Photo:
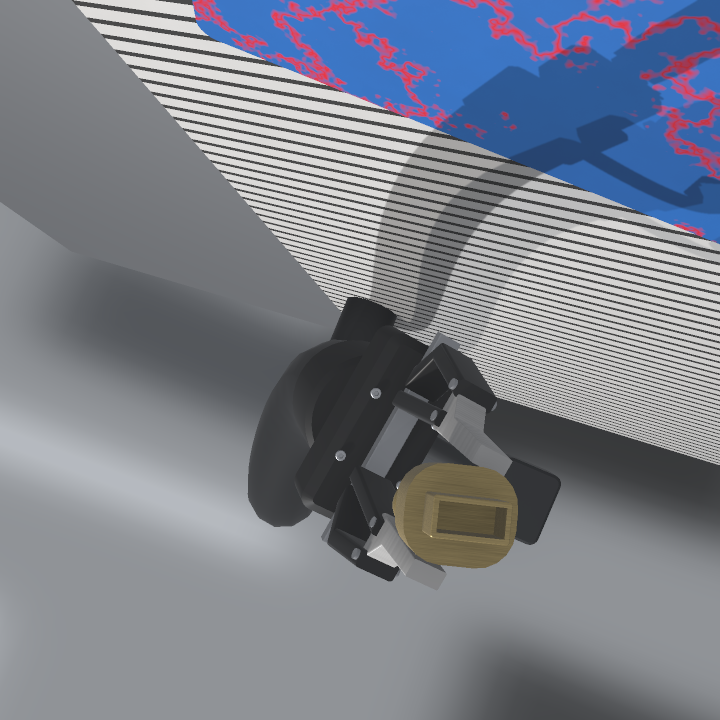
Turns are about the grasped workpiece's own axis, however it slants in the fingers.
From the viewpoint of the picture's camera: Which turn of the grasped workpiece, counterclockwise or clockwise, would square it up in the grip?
clockwise
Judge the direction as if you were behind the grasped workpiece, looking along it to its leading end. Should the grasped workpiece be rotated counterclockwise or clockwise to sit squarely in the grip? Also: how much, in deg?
counterclockwise, 22.4°
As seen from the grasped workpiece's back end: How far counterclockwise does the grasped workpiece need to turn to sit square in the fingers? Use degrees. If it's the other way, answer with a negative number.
22.4
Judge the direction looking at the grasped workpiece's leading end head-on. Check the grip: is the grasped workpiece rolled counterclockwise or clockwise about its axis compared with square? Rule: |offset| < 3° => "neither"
counterclockwise
